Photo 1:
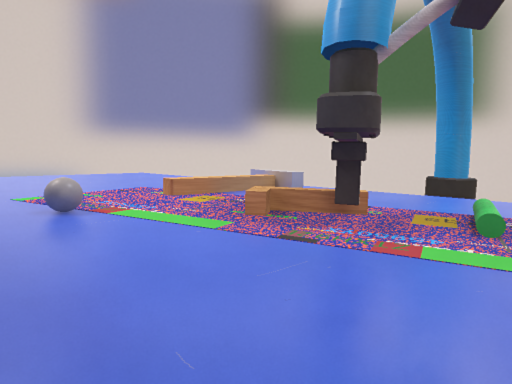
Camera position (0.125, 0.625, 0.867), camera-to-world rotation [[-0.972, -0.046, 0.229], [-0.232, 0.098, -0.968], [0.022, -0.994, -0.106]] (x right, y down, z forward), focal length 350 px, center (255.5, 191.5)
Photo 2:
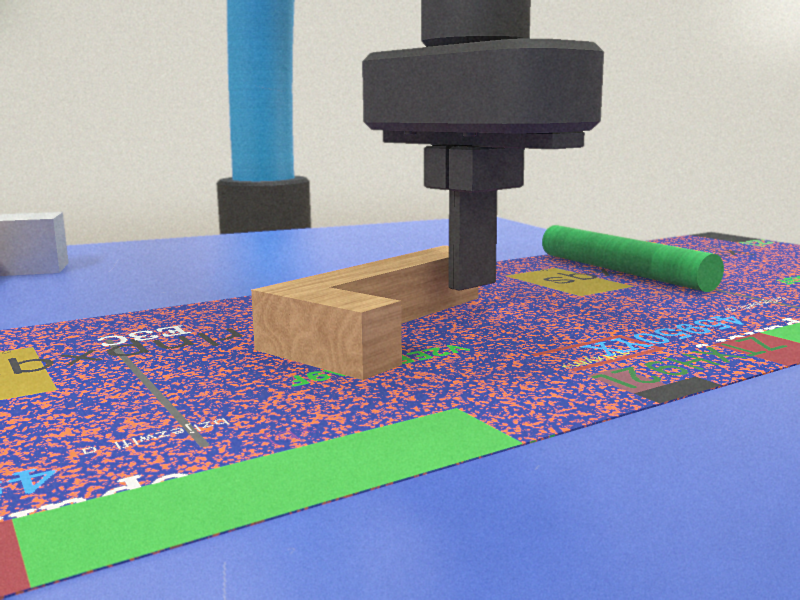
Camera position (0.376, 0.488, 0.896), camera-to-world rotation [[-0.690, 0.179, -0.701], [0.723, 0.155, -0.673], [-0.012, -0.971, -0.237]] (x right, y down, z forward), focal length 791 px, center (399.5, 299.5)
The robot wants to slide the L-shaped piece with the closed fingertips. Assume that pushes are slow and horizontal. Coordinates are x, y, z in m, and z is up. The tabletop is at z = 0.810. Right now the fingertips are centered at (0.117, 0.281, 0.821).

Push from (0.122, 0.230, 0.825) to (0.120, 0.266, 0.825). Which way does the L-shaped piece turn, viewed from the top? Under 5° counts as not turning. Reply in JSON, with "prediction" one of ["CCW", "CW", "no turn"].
{"prediction": "CW"}
